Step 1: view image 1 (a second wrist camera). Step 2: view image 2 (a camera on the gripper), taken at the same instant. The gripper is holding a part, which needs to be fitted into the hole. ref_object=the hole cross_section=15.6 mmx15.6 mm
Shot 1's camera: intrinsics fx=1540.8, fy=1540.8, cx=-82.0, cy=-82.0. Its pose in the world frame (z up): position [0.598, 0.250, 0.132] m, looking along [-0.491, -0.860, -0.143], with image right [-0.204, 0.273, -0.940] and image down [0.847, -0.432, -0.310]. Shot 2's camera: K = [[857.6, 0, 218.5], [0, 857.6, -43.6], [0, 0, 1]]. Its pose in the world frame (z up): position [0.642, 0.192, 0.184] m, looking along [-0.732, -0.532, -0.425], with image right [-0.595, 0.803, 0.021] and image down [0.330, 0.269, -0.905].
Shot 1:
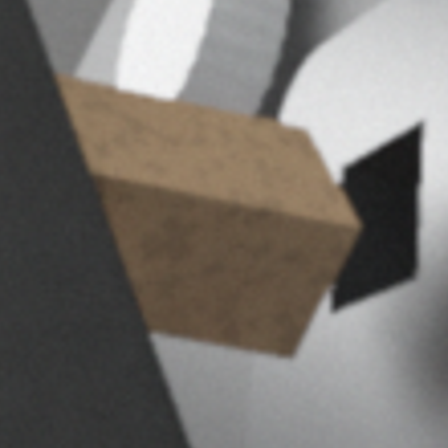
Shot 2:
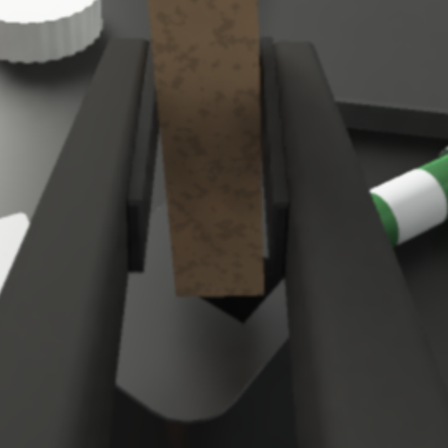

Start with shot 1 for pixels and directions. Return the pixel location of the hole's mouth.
(376, 218)
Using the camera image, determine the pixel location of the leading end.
(301, 241)
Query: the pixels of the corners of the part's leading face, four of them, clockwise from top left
(308, 128), (360, 228), (293, 360), (249, 252)
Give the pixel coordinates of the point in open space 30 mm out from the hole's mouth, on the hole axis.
(83, 126)
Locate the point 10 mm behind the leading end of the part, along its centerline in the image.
(201, 220)
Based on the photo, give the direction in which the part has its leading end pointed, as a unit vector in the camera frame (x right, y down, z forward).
[0.96, 0.22, 0.19]
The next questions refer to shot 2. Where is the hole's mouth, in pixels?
(233, 276)
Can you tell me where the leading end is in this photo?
(219, 260)
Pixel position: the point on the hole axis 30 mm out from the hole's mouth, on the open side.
(238, 147)
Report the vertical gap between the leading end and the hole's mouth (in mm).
7.4
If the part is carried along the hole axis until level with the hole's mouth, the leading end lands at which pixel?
(218, 291)
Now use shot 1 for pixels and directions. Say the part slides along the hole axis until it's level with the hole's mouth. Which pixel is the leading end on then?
(373, 263)
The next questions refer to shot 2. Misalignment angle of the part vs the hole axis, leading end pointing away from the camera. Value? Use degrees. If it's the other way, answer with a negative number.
+4
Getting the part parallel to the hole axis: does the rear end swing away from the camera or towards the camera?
Away
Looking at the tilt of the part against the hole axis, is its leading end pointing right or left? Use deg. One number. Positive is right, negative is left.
+3
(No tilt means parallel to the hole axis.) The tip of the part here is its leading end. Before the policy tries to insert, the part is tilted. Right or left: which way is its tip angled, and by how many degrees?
Right, 3 degrees
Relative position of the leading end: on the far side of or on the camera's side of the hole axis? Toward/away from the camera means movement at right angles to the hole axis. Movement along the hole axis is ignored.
Camera's side
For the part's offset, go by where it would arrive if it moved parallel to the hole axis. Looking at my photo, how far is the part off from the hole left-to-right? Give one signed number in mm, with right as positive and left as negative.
-2.6 mm
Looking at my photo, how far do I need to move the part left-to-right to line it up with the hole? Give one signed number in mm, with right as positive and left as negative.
+2.6 mm
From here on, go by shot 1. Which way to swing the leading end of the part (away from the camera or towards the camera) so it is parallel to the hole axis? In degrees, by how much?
2° towards
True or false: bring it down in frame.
False
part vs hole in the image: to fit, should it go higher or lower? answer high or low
high
